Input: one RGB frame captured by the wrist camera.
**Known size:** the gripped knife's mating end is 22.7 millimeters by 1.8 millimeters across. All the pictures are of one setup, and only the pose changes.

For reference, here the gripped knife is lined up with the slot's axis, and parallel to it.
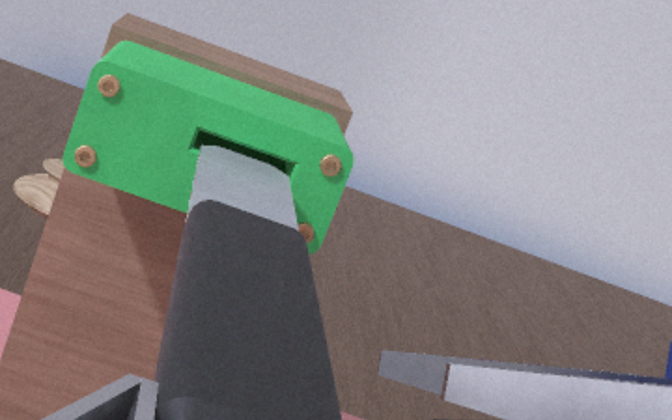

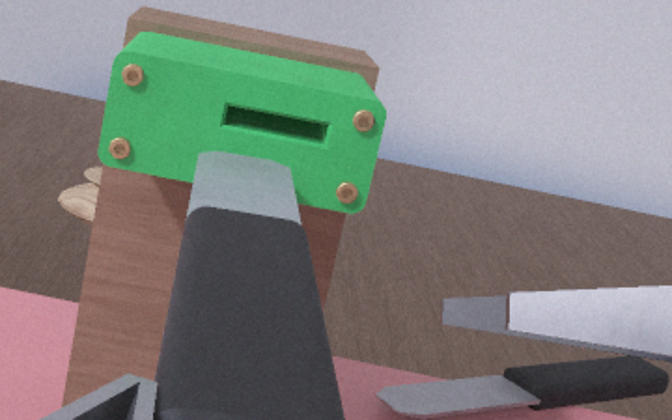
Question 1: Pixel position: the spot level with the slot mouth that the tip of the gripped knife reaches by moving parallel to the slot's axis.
(244, 155)

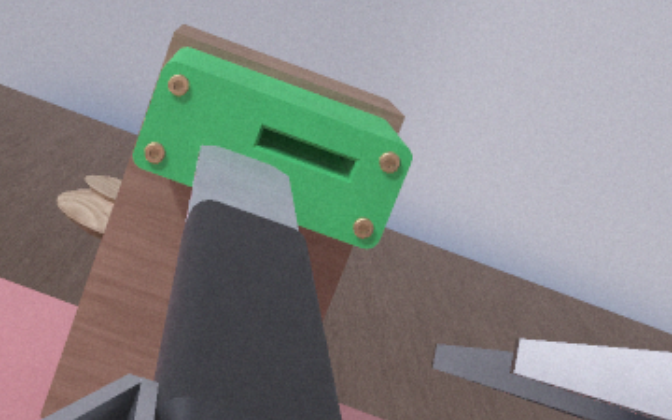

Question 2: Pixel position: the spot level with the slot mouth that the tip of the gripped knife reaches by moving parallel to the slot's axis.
(244, 149)
